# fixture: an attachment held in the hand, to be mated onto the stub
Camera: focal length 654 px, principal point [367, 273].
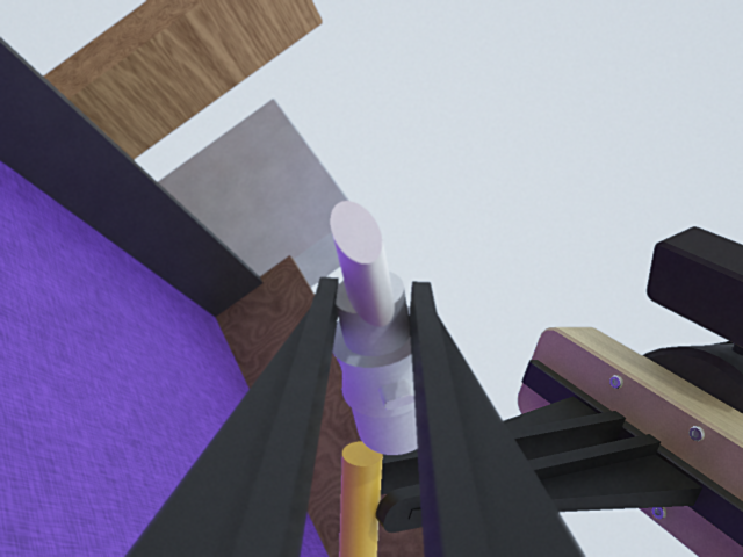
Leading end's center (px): [396, 423]
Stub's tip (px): [362, 453]
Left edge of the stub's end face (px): [342, 452]
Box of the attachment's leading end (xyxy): [358, 394, 435, 455]
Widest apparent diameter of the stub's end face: 40 px
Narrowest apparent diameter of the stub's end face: 25 px
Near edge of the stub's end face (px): [361, 466]
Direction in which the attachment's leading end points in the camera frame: [0.17, 0.80, 0.57]
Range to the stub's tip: 17.2 cm
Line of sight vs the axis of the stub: 54 degrees
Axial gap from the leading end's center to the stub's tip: 11.1 mm
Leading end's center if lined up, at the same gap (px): [364, 416]
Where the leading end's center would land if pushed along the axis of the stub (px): [394, 461]
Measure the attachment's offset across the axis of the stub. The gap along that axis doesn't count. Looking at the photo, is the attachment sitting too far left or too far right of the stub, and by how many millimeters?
Too far right, 8.1 mm
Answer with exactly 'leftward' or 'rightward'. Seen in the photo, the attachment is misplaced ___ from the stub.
rightward
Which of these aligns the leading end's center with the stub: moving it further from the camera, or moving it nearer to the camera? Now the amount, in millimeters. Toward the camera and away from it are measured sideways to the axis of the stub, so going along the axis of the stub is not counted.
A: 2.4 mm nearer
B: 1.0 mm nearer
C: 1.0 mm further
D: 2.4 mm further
D
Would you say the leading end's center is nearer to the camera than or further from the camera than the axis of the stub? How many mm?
Nearer, 2.4 mm
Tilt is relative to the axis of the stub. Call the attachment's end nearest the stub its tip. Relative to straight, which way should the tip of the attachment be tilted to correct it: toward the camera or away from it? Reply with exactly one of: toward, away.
toward
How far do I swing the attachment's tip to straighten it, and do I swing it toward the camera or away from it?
15°, toward the camera
